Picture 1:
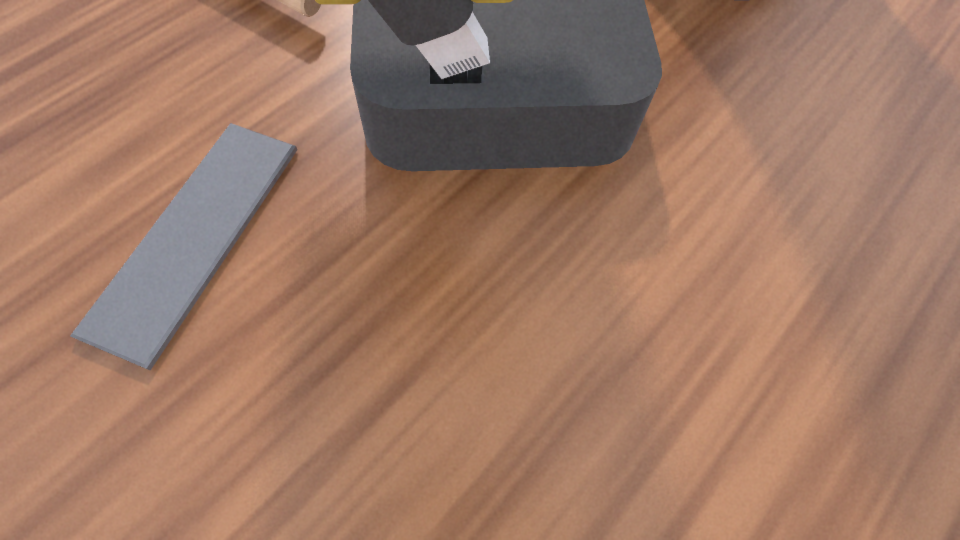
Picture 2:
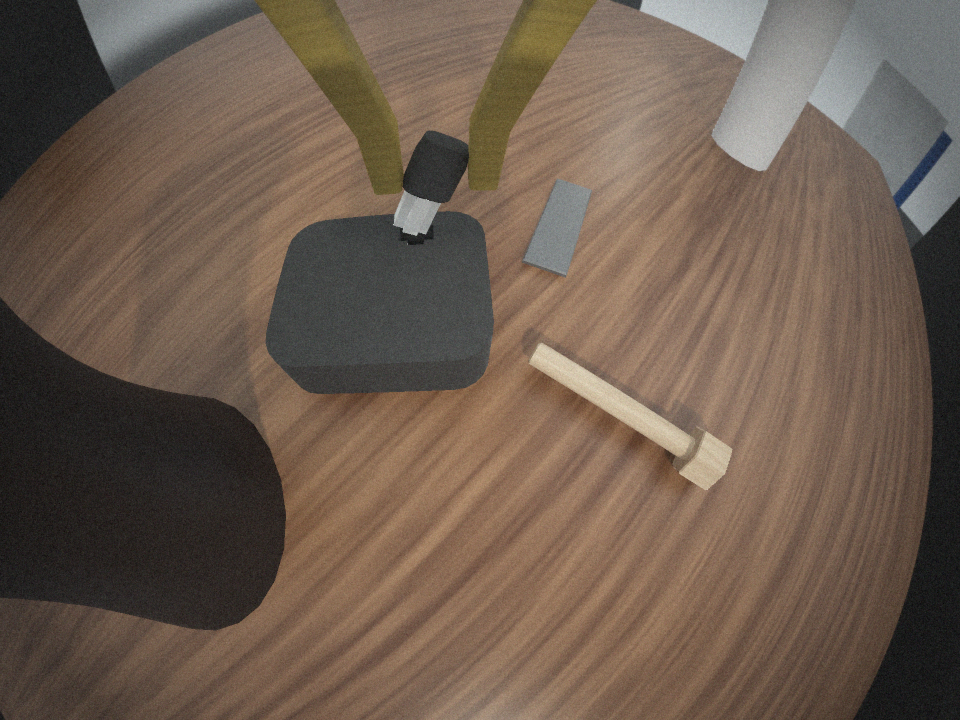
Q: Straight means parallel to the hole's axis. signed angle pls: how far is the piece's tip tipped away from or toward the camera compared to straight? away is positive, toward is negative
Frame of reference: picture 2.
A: -5°
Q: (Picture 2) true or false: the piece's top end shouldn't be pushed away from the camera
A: true
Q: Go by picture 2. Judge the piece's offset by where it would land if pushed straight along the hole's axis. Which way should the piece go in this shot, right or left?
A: It should go right.
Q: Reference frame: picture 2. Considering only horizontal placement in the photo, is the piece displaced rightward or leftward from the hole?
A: It's displaced leftward.
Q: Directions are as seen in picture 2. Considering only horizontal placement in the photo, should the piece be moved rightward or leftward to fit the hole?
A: It should be moved rightward.
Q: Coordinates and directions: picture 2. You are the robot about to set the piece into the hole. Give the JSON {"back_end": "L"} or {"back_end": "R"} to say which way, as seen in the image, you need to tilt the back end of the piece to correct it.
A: {"back_end": "L"}
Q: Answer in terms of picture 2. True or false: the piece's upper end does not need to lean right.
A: true
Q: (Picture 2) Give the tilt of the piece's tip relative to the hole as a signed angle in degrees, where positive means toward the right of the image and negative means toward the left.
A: -25°
